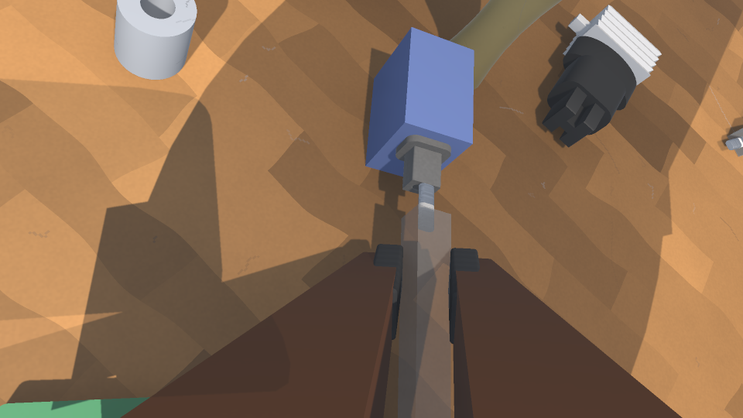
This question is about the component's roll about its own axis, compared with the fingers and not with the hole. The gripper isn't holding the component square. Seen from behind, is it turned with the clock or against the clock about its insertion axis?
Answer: It's turned with the clock.

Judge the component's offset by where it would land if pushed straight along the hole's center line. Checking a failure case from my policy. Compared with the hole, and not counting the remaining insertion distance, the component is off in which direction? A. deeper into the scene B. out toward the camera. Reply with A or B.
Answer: B

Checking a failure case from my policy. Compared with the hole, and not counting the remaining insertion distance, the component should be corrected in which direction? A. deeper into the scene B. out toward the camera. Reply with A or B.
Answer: A

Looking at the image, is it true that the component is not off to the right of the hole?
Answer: No

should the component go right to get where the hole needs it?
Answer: no

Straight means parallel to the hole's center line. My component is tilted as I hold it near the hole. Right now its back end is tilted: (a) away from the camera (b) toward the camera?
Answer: b

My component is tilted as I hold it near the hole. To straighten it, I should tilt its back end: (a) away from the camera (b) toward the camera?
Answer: a

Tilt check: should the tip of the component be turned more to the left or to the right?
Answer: right

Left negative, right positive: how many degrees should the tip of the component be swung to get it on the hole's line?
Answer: 1.8°

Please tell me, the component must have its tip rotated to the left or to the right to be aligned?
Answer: To the right.
